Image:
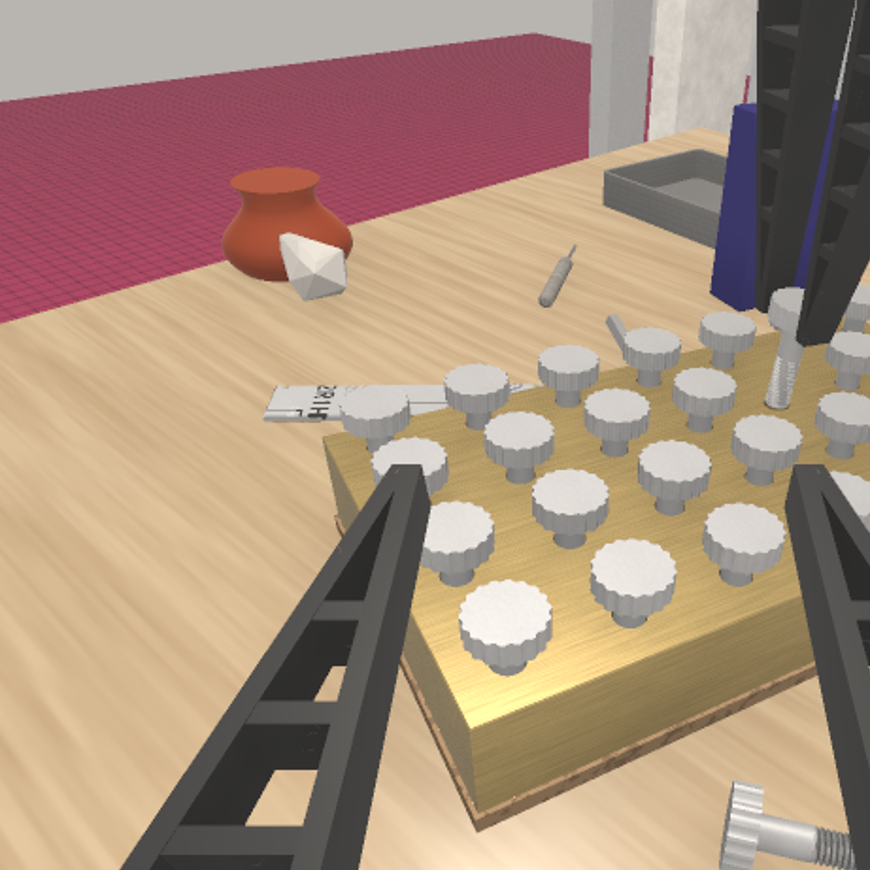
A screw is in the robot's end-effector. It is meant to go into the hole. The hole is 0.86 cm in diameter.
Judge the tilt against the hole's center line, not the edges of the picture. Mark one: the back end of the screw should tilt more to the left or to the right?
left
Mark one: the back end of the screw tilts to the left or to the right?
right
